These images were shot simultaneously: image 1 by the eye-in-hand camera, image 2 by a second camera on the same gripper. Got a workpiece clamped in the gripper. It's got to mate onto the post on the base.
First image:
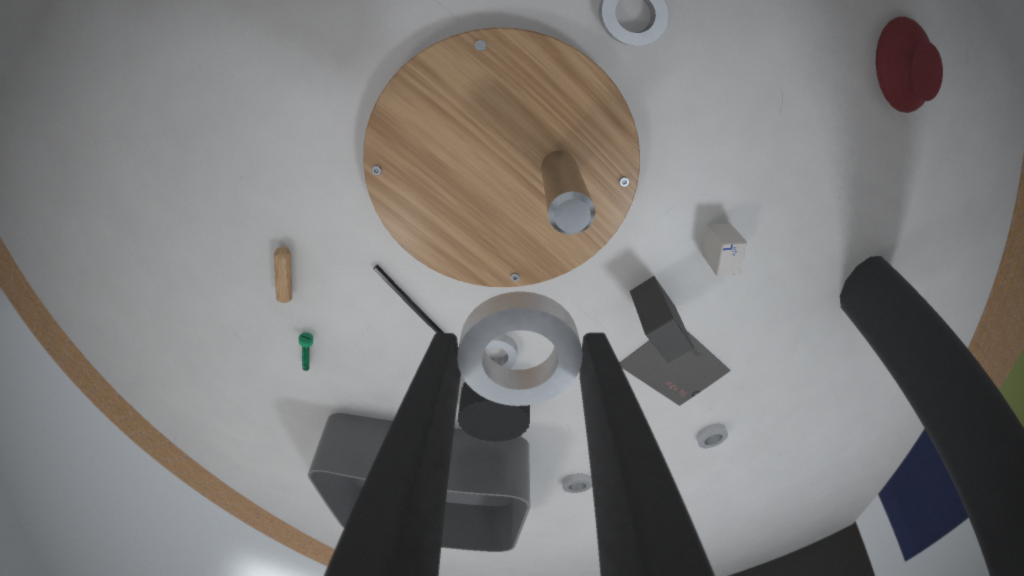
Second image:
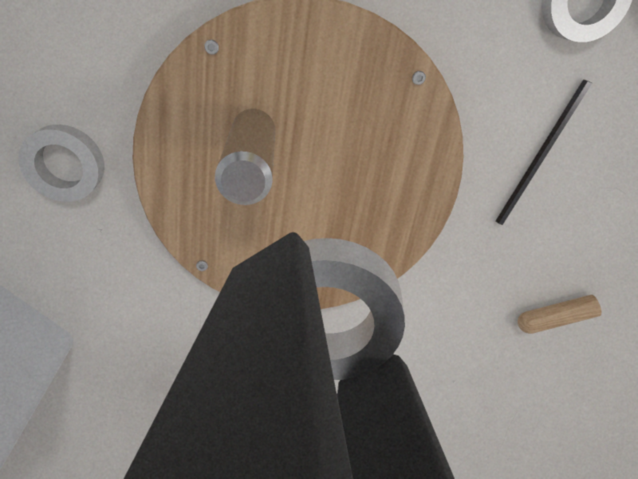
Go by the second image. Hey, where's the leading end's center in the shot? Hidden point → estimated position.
(328, 299)
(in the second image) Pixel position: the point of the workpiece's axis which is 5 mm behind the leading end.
(327, 314)
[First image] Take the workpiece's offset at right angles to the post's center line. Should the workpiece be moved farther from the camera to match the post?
No
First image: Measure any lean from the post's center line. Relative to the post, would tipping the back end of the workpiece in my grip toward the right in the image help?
No
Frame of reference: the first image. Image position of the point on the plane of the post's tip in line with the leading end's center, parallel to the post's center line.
(519, 247)
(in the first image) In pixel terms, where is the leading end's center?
(519, 342)
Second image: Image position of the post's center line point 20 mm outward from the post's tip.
(237, 210)
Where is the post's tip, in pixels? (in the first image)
(572, 216)
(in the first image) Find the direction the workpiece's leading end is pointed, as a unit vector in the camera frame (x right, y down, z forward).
[-0.02, -0.48, 0.88]
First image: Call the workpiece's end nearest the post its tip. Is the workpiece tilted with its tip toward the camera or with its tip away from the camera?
It's tilted 7° with its tip away from the camera.
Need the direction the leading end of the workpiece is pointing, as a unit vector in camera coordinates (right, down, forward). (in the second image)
[0.06, -0.52, 0.85]
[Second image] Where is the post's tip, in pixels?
(243, 181)
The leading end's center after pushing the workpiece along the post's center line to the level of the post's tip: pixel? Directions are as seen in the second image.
(315, 204)
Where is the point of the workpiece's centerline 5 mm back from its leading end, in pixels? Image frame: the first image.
(519, 353)
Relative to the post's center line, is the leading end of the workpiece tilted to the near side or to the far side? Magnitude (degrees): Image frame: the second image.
3° to the near side
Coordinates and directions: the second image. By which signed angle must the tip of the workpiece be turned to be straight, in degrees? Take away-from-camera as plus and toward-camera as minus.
+3°
